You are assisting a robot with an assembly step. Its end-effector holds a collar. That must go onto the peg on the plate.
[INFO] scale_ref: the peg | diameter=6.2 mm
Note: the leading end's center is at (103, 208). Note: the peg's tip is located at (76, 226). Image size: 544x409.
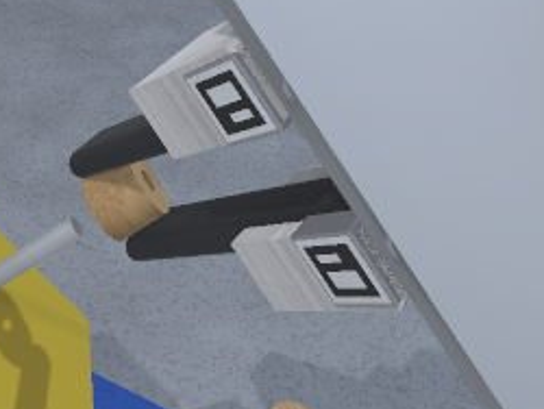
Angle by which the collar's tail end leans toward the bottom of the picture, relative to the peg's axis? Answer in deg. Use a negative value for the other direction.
0
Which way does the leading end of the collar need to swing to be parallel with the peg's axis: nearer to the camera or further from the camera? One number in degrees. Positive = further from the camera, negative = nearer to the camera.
0
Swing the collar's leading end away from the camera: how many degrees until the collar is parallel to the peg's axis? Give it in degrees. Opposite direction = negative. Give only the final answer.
0
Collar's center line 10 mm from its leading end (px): (132, 190)
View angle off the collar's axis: 72°
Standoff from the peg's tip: 9.2 mm
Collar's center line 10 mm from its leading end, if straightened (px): (132, 190)
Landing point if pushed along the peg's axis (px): (76, 225)
